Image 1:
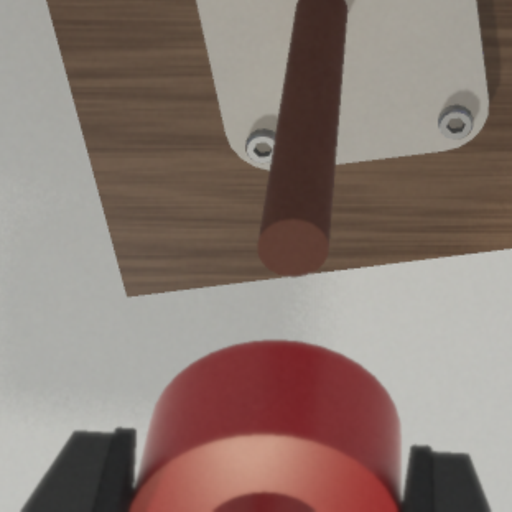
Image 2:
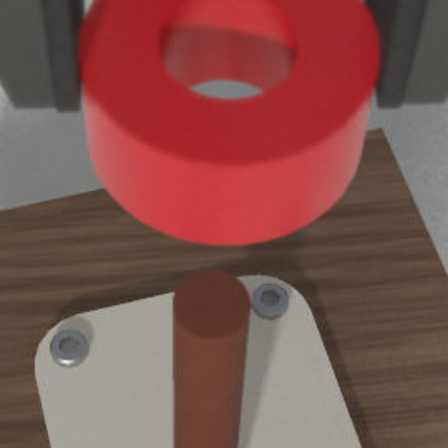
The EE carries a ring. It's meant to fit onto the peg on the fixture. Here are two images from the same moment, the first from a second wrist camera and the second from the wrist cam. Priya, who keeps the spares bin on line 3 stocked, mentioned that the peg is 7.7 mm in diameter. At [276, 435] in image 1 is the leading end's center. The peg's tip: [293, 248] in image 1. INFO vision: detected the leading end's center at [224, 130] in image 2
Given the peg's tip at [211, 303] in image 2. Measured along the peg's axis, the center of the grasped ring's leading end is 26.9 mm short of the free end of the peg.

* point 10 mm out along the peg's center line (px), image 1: [285, 312]

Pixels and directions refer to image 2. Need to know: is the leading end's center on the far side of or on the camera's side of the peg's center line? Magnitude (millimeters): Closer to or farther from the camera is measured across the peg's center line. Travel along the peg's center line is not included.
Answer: 1.0 mm to the far side

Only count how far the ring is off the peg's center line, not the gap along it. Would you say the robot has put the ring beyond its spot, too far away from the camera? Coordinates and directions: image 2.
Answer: Yes
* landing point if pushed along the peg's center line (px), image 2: [216, 294]

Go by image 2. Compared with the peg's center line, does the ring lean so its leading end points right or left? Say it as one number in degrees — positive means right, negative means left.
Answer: 0
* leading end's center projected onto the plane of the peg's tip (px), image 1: [298, 241]
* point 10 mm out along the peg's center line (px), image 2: [213, 250]
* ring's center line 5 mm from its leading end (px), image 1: [271, 481]

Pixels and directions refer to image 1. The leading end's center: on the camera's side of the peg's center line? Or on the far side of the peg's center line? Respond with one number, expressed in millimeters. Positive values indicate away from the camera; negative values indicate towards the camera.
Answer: -1.0

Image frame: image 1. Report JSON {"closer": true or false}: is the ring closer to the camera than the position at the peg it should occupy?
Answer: {"closer": true}
